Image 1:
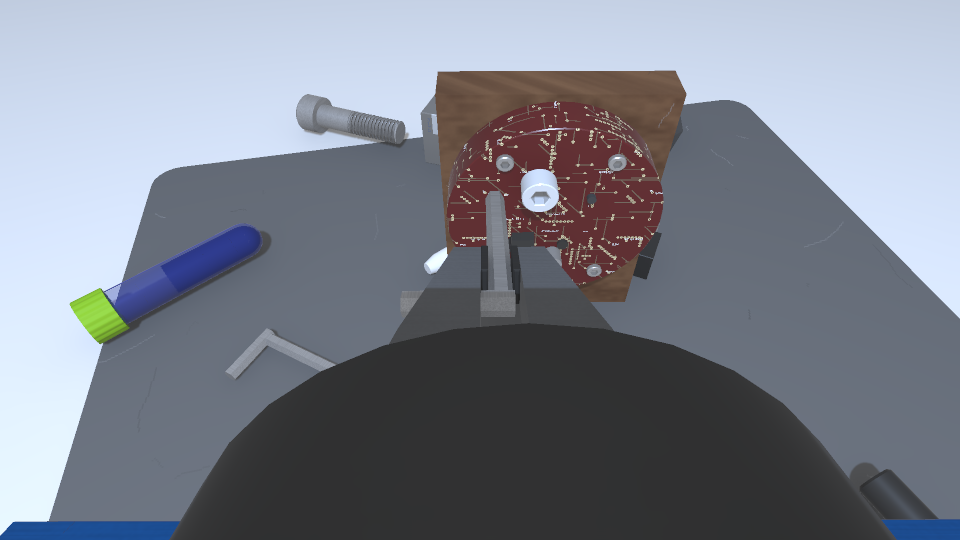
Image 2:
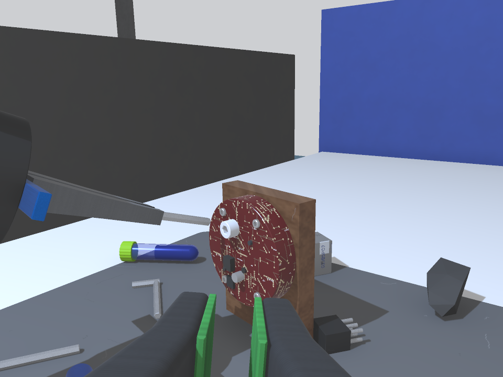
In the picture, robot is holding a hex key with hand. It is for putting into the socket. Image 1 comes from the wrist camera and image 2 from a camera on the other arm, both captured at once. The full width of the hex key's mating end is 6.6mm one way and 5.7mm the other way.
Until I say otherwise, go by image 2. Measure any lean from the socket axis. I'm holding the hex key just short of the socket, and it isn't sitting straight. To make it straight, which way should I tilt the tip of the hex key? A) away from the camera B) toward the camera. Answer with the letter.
B

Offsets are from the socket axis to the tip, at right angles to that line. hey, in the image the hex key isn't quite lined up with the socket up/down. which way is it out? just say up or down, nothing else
up

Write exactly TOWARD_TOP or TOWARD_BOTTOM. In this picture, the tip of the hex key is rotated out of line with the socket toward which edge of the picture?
TOWARD_BOTTOM

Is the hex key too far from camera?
Yes
